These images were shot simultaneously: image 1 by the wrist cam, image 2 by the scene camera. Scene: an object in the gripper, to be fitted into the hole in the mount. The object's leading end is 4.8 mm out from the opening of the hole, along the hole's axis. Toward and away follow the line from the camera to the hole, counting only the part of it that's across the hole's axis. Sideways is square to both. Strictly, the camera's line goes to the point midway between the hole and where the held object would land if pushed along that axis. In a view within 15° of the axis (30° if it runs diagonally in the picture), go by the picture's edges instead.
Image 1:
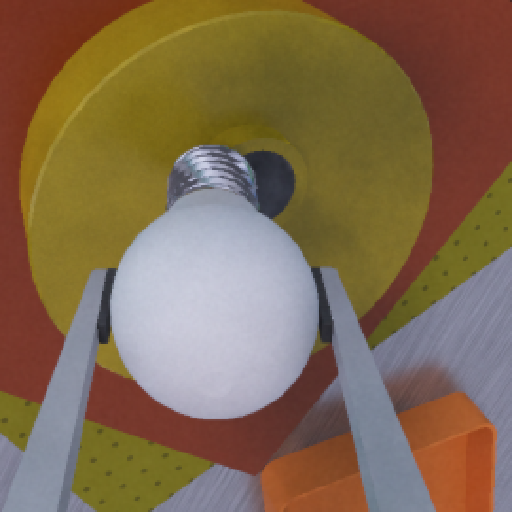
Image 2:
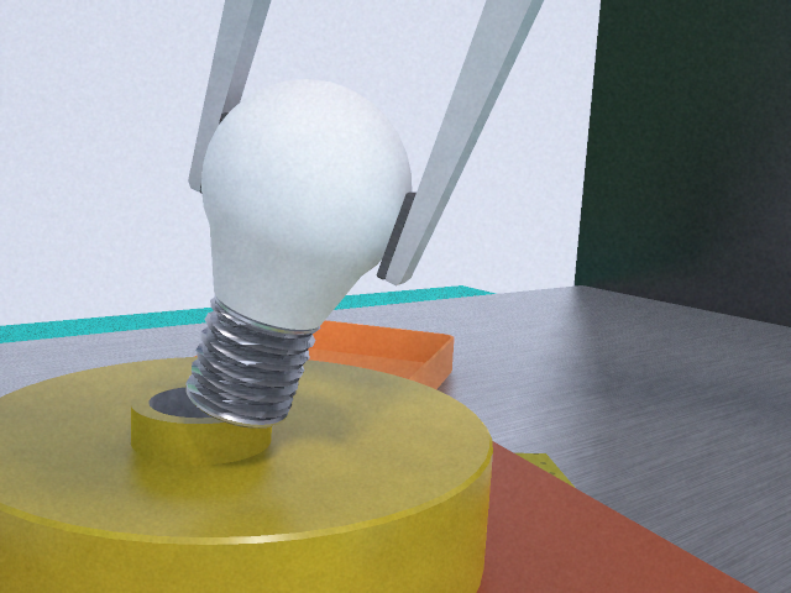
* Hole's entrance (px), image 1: (255, 189)
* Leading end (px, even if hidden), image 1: (211, 180)
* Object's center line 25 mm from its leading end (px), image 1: (212, 229)
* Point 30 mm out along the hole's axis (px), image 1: (296, 242)
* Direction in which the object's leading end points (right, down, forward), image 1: [0.03, -0.38, 0.92]
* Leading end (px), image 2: (236, 401)
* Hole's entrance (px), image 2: (202, 401)
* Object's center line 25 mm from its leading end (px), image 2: (267, 308)
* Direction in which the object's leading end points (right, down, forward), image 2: [-0.34, 0.90, 0.27]
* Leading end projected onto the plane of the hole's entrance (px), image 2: (236, 421)
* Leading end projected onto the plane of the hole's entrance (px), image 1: (206, 173)
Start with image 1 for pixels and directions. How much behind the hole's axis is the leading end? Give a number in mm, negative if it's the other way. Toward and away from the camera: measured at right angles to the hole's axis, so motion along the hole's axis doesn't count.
-15.4
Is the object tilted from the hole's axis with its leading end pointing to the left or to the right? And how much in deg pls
16° right
